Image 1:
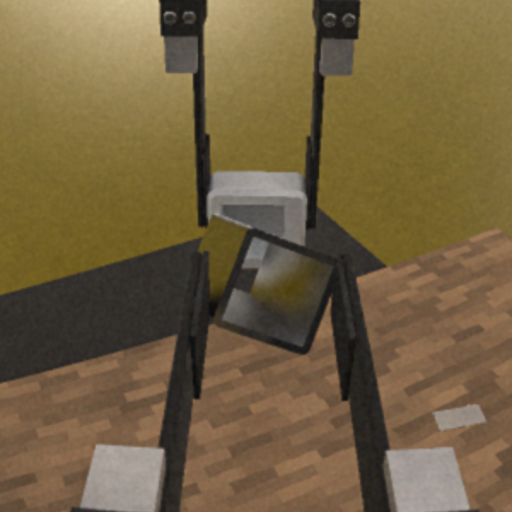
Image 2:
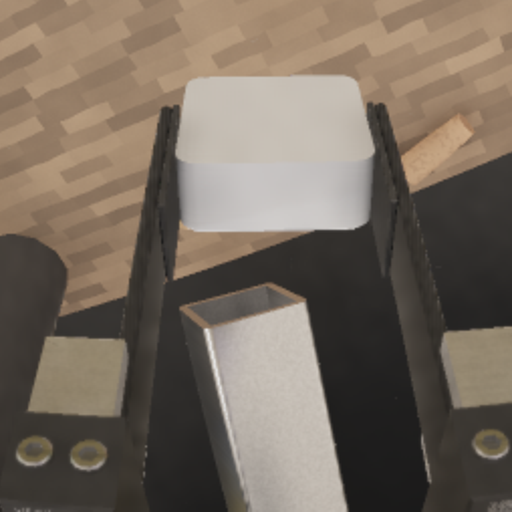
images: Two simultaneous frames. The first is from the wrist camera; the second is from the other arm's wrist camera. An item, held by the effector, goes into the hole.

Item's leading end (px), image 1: [232, 256]
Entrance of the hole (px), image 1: [253, 232]
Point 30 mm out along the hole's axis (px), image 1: [251, 267]
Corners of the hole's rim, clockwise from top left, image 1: [221, 204], [285, 205], [283, 259], [222, 258]
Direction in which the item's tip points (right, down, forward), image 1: [-0.18, 0.02, 0.98]
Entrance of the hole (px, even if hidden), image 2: [267, 186]
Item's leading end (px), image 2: [240, 304]
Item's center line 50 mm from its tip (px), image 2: [273, 456]
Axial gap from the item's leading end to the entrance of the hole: 35.2 mm
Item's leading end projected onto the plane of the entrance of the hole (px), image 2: [236, 205]
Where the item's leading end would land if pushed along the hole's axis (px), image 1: [236, 216]
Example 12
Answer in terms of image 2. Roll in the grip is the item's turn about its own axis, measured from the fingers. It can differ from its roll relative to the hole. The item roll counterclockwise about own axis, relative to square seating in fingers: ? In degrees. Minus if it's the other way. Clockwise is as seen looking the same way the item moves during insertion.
-20
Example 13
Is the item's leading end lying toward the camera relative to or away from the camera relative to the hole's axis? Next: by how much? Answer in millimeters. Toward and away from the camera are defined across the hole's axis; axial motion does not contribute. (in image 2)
Toward, 8.6 mm
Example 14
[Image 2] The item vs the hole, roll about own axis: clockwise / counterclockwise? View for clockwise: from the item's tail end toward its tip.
Clockwise
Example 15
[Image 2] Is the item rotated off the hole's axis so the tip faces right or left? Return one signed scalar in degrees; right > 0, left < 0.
-10
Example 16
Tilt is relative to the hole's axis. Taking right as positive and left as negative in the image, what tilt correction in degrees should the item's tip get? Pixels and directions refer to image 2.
10°
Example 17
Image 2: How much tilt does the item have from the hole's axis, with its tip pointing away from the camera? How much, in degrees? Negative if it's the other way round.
+27
